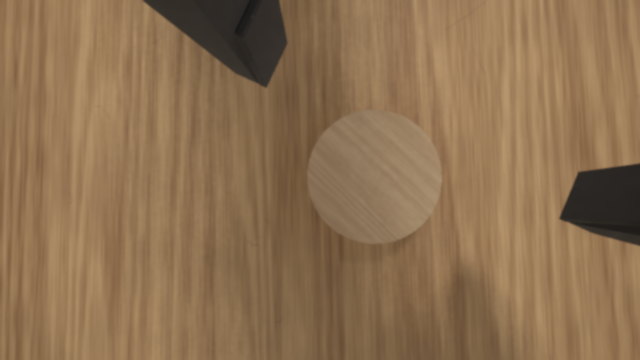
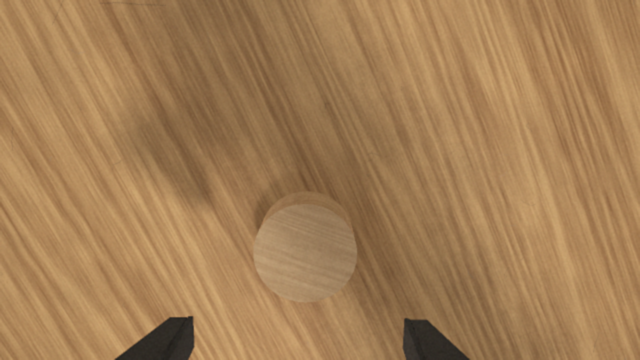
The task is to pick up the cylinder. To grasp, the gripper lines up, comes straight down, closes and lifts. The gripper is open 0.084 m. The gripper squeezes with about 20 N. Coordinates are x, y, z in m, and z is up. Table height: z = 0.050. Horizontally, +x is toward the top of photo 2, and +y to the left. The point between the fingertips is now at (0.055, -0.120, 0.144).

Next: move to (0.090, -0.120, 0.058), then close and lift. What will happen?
It slips out as the fingers close.

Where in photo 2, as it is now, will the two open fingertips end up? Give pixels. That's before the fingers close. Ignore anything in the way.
(232, 194) and (377, 196)
